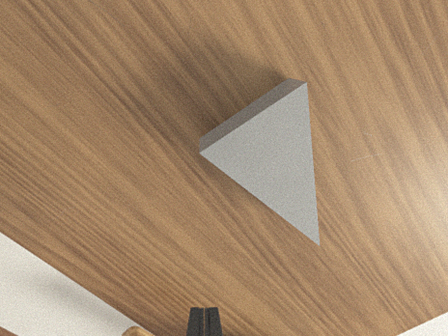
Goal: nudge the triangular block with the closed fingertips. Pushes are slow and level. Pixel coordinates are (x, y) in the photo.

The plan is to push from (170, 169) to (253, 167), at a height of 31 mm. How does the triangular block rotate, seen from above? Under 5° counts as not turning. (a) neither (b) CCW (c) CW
c
